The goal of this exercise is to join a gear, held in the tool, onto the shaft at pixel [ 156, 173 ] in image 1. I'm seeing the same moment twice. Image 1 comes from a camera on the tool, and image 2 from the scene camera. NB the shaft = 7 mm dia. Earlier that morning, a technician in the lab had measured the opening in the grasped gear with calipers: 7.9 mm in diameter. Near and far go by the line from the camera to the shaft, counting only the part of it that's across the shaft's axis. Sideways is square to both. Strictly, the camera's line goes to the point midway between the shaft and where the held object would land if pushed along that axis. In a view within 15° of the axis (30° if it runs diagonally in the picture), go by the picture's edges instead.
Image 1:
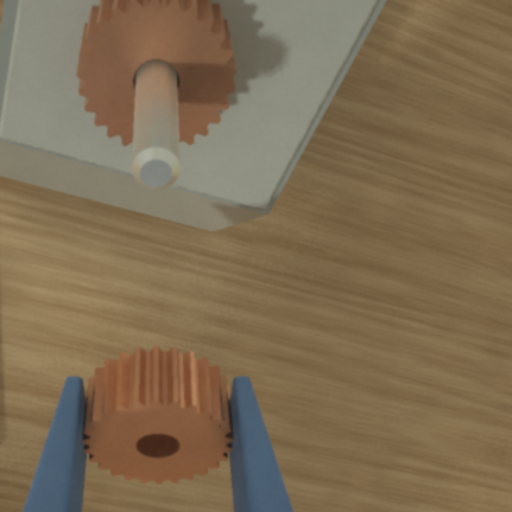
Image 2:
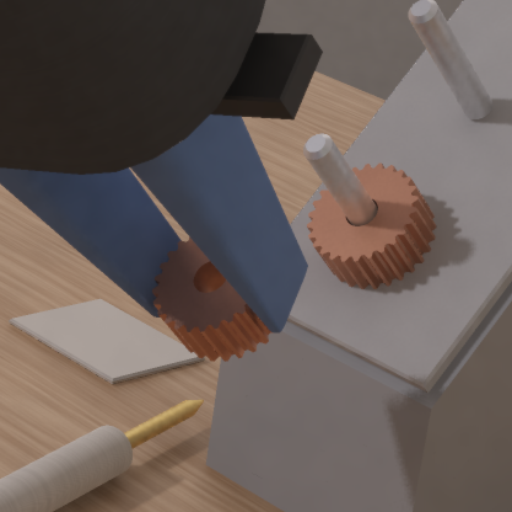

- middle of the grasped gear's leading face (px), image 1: [157, 393]
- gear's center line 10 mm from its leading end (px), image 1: [157, 437]
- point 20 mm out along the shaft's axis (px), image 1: [155, 267]
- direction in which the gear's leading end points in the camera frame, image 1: [0.00, -0.75, 0.66]
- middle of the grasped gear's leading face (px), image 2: [234, 306]
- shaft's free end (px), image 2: [315, 143]
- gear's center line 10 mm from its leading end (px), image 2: [214, 281]
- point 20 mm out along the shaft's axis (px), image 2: [279, 89]
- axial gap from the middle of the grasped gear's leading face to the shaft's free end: 4.7 mm
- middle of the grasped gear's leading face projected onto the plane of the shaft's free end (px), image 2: [243, 318]
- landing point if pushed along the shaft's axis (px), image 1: [157, 374]

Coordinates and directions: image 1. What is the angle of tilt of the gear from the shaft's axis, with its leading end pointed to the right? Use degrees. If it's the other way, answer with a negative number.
0

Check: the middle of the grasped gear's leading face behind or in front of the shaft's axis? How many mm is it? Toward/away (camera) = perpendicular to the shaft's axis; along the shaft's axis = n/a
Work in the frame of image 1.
behind, 45.0 mm

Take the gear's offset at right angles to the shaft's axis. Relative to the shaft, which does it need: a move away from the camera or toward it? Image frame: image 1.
toward

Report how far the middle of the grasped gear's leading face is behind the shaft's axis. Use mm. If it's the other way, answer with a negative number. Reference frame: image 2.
-28.9

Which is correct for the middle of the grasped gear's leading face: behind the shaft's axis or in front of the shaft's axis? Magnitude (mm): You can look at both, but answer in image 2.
in front, 28.9 mm
